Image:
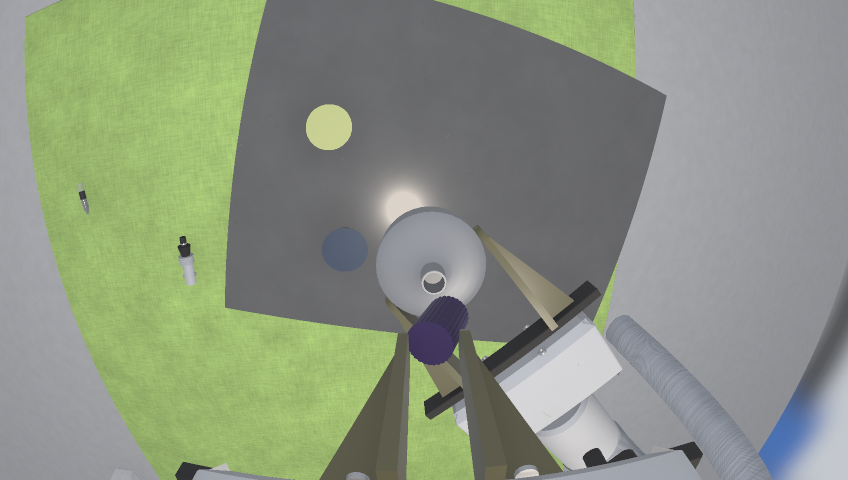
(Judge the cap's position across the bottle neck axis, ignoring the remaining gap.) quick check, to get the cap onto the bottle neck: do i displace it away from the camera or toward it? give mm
toward the camera, 11 mm
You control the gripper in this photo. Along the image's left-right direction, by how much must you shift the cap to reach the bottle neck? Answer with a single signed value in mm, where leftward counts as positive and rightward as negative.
+3 mm
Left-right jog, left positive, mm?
3 mm
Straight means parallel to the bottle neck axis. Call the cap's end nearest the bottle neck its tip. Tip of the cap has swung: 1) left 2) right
2
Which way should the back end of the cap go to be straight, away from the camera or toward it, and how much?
Away from the camera, 4 degrees.
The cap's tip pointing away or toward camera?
away
